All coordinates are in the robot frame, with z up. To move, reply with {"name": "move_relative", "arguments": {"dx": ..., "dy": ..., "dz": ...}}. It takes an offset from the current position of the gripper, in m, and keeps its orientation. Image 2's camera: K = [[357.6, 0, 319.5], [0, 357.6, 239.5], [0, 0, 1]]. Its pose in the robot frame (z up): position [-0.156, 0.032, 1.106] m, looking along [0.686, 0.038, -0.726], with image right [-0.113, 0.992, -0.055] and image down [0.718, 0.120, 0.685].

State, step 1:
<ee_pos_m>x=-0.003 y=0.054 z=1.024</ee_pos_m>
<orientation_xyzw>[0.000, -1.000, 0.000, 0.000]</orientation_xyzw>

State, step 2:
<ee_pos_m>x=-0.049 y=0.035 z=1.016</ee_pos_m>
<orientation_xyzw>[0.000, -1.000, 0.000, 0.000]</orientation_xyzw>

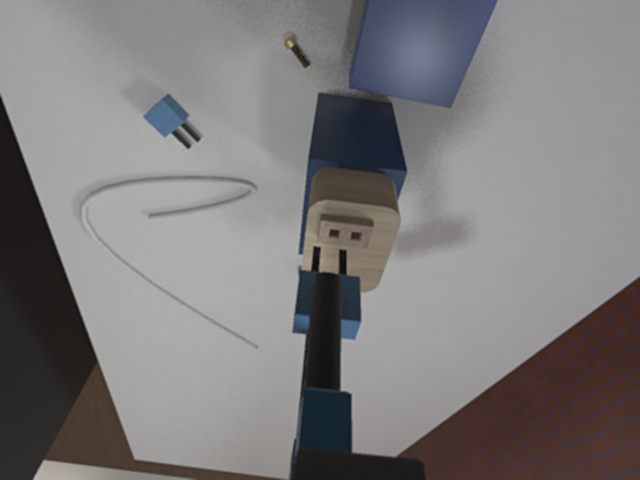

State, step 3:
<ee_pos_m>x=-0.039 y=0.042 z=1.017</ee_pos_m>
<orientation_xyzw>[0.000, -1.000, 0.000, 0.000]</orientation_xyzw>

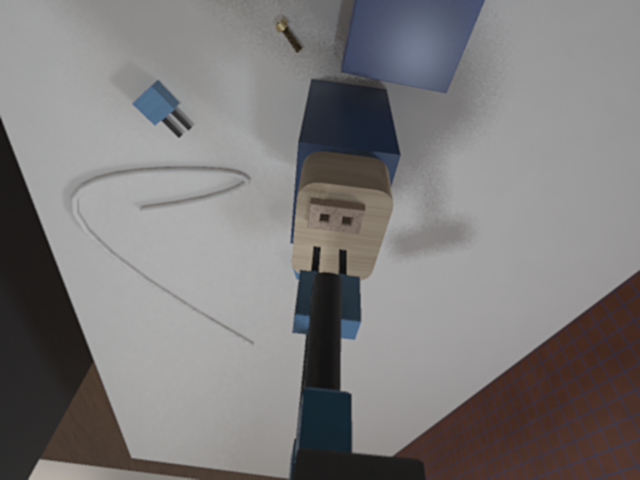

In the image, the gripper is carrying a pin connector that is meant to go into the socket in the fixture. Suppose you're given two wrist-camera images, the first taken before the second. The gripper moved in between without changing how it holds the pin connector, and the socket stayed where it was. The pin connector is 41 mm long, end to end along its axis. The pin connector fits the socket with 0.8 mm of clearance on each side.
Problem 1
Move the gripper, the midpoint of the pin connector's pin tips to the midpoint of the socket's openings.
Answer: {"name": "move_relative", "arguments": {"dx": 0.005, "dy": 0.003, "dz": -0.029}}
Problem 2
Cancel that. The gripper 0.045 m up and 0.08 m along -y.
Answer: {"name": "move_relative", "arguments": {"dx": 0.000, "dy": -0.080, "dz": 0.045}}
